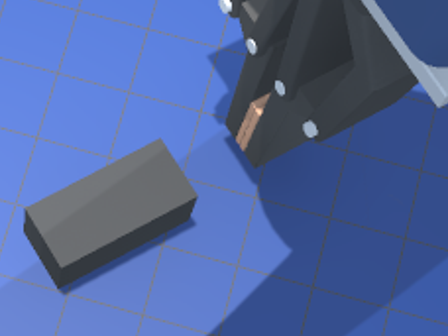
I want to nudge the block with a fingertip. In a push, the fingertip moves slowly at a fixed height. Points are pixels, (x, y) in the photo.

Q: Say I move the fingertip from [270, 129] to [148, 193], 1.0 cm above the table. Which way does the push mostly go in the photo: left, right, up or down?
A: left

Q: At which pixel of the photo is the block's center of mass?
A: [108, 214]

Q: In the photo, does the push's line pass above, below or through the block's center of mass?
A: Through it

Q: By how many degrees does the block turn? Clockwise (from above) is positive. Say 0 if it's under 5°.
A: 0
